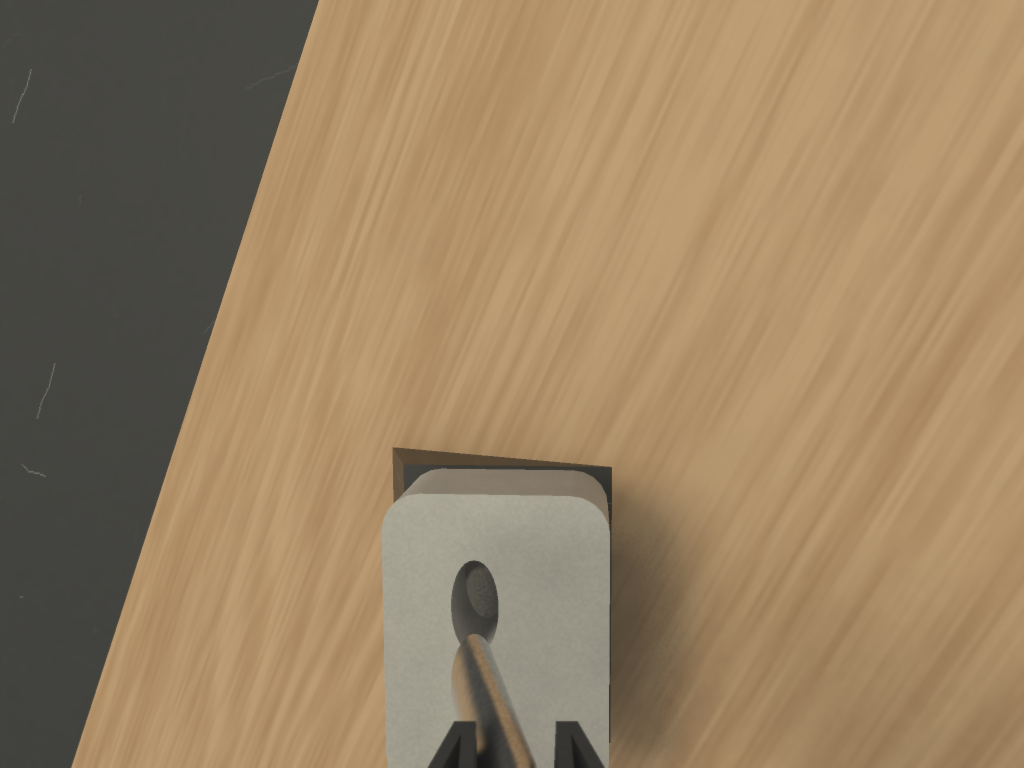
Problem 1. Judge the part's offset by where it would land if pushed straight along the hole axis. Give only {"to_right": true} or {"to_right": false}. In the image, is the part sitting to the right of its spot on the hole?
{"to_right": true}
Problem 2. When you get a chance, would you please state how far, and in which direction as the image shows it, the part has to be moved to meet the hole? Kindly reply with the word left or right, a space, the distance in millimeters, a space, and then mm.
left 3.9 mm
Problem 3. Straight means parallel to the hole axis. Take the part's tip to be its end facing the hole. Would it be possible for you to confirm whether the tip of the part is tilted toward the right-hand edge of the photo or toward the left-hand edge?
It is tilted toward the left-hand edge.
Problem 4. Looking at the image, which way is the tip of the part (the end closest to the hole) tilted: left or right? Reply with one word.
left
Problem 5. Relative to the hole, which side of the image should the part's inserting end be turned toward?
Right
